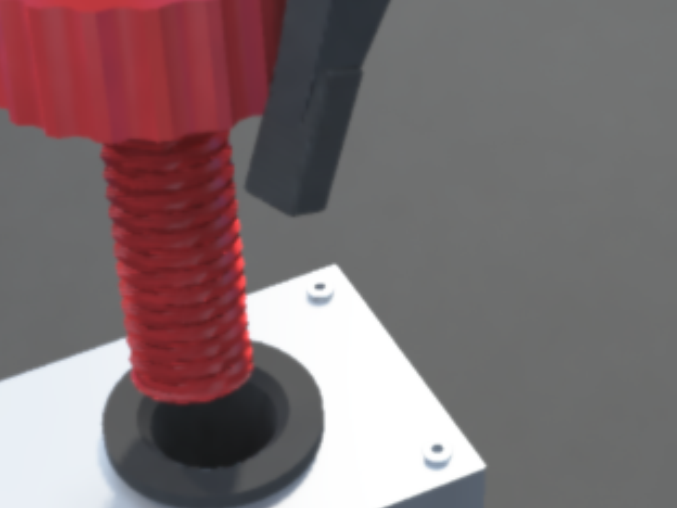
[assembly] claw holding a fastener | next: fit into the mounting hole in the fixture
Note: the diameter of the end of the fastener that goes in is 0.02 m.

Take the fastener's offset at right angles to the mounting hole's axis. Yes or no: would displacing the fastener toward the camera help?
No

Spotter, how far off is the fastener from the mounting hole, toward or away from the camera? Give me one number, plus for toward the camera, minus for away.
+0.9 mm

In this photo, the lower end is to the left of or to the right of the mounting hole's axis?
Left

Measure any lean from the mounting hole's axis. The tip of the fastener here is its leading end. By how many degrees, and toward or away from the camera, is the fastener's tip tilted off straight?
13.3 degrees, toward the camera.

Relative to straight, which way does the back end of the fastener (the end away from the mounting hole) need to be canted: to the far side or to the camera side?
Camera side

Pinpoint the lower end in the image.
(192, 372)

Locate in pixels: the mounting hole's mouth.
(212, 413)

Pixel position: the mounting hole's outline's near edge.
(218, 459)

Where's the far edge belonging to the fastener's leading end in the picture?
(189, 344)

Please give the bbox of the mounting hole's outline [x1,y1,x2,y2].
[148, 368, 277, 460]

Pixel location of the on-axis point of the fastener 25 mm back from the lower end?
(176, 232)

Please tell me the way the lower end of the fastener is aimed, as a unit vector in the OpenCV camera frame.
[0.08, 0.87, 0.48]

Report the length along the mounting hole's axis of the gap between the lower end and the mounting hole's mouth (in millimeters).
10.3

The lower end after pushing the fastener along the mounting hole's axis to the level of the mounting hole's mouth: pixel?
(198, 418)
